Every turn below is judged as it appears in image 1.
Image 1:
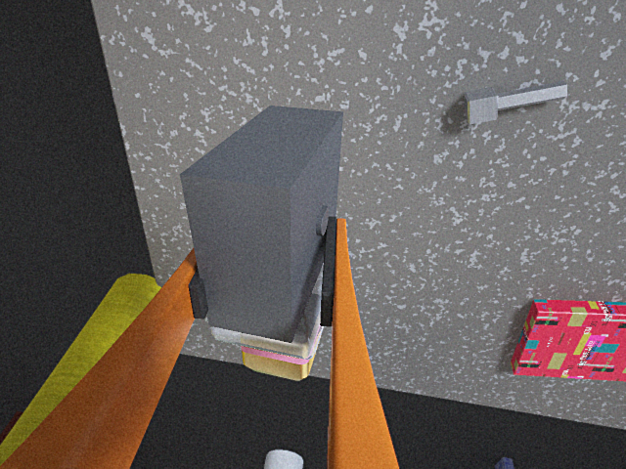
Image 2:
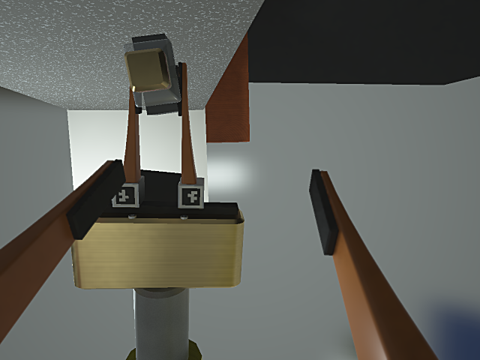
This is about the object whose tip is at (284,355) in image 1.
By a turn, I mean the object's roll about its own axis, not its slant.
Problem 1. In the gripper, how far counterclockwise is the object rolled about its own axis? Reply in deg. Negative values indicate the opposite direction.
-11
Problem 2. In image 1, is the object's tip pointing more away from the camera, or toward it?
Away
